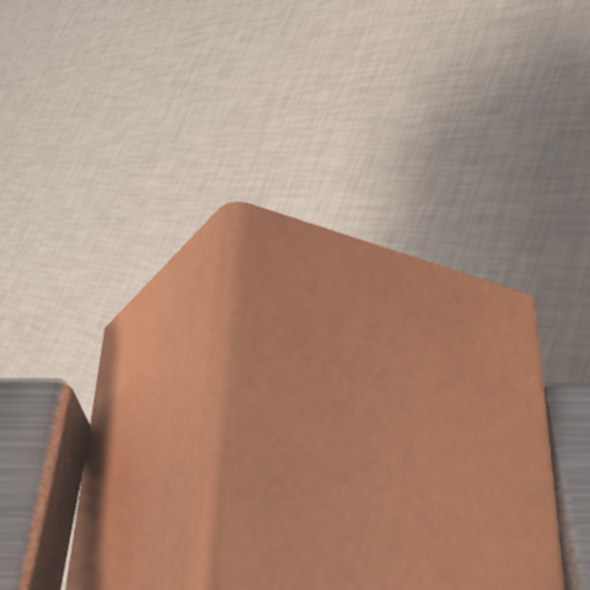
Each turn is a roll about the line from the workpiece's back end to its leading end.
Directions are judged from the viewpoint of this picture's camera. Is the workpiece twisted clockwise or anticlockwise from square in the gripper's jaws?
Clockwise

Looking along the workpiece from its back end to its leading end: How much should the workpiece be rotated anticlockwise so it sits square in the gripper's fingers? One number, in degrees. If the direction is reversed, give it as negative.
+30.2

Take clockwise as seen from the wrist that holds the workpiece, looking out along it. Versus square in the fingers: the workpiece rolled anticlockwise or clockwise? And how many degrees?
30.2° clockwise
